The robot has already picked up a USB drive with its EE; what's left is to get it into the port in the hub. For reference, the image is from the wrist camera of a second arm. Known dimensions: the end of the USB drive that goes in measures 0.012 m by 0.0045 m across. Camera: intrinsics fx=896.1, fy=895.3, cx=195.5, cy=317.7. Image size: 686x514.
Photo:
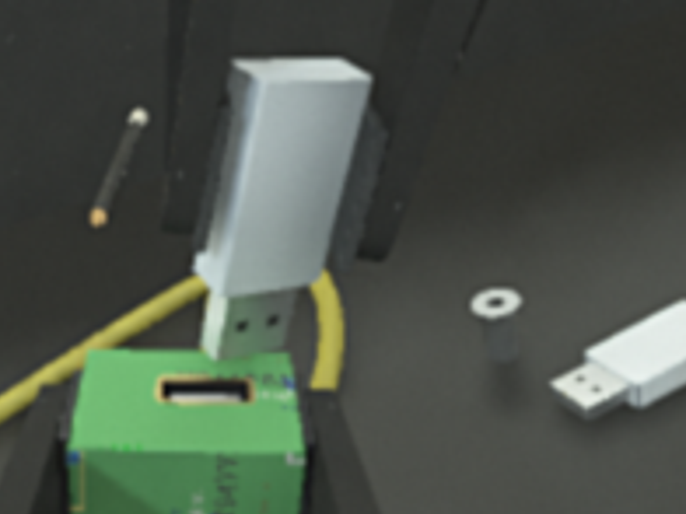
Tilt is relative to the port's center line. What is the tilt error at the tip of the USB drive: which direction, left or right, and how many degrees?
Left, 8°

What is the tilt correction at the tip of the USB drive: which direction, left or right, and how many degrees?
Right, 8°

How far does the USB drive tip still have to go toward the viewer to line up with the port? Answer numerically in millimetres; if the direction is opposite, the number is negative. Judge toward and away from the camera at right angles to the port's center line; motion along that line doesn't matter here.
8.4

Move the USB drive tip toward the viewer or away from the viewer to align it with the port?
Toward

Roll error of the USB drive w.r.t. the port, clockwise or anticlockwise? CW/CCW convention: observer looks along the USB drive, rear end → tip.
Anticlockwise

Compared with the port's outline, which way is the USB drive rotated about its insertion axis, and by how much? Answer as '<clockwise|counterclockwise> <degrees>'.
counterclockwise 29

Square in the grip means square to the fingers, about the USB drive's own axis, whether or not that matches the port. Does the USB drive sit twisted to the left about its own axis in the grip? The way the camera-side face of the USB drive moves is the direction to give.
No

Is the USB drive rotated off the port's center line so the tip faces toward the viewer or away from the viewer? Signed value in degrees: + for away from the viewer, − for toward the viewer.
1

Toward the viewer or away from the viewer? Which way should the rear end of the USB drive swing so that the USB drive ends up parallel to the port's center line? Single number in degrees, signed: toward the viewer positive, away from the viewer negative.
-1

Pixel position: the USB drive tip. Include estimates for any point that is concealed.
[242, 347]

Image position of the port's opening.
[205, 390]

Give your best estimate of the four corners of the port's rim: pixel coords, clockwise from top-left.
[161, 378], [249, 380], [251, 401], [160, 399]

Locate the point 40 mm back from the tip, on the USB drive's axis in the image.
[299, 86]

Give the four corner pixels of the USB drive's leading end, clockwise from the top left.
[200, 345], [267, 332], [283, 348], [215, 362]

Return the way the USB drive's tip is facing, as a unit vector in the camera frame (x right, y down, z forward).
[-0.15, 0.83, 0.53]

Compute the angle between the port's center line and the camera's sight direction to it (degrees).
54°

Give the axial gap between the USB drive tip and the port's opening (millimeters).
2.1 mm

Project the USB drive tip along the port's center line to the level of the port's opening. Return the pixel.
[241, 358]
